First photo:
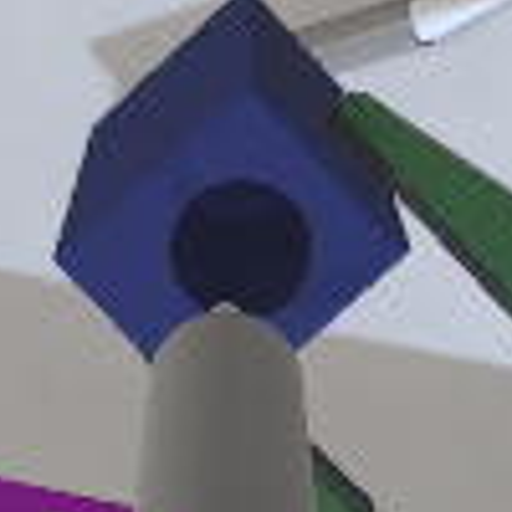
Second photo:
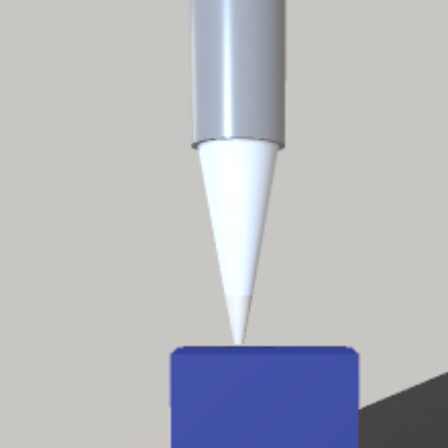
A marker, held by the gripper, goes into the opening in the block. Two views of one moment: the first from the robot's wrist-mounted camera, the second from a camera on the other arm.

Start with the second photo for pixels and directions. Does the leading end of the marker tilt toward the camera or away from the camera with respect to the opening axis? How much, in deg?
0°
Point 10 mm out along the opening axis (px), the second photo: (272, 276)
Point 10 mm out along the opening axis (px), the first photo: (242, 275)
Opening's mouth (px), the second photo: (272, 346)
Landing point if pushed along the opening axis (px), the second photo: (239, 347)
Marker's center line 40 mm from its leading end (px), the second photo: (237, 46)
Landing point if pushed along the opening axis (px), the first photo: (226, 306)
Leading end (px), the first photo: (226, 307)
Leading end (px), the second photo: (239, 344)
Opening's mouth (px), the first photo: (241, 250)
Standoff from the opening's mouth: 0.4 mm
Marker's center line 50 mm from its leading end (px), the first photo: (225, 470)
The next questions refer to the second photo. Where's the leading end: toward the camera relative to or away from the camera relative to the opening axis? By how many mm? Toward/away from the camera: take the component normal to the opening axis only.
Toward, 2.9 mm
